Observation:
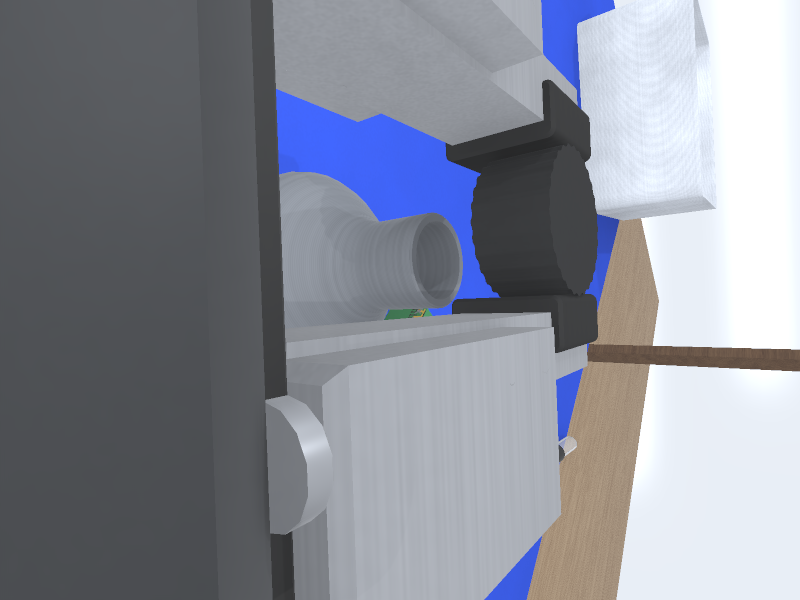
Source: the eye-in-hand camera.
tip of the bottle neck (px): [439, 260]
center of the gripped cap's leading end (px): [504, 230]
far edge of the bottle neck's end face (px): [463, 256]
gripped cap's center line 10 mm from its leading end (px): [566, 222]
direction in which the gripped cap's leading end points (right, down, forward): [-0.79, 0.03, 0.62]
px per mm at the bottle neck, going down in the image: 5.5
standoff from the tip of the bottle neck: 14 mm
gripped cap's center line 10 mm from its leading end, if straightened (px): [566, 222]
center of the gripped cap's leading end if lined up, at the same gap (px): [508, 253]
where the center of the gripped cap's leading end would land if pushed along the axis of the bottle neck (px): [434, 239]
